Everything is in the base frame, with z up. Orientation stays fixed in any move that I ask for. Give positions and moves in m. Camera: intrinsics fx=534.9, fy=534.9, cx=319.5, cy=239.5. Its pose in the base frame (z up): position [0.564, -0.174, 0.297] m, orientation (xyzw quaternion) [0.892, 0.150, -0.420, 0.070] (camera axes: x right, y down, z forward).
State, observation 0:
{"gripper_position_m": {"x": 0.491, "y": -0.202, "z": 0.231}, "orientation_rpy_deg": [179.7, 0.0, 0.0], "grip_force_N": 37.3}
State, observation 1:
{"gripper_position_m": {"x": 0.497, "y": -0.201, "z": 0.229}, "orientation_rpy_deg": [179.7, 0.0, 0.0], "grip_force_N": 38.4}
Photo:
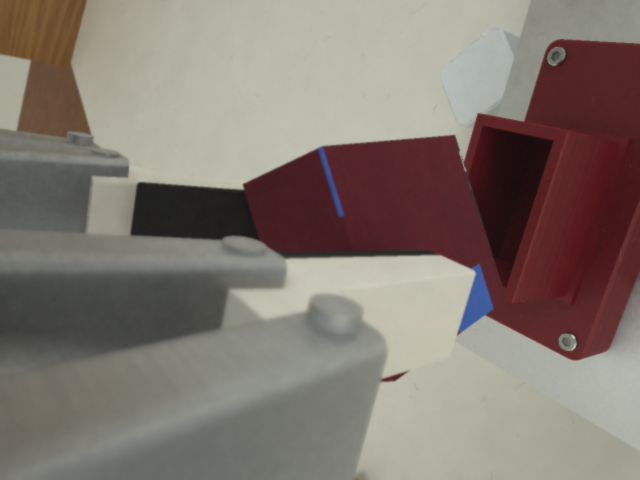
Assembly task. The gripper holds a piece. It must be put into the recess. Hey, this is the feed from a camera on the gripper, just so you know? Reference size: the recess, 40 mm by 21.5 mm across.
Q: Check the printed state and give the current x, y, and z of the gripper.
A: {"x": 0.497, "y": -0.201, "z": 0.229}
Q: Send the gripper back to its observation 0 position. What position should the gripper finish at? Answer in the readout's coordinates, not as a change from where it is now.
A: {"x": 0.491, "y": -0.202, "z": 0.231}
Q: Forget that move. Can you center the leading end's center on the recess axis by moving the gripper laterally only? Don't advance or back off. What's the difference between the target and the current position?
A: {"x": -0.005, "y": 0.005, "z": 0.000}
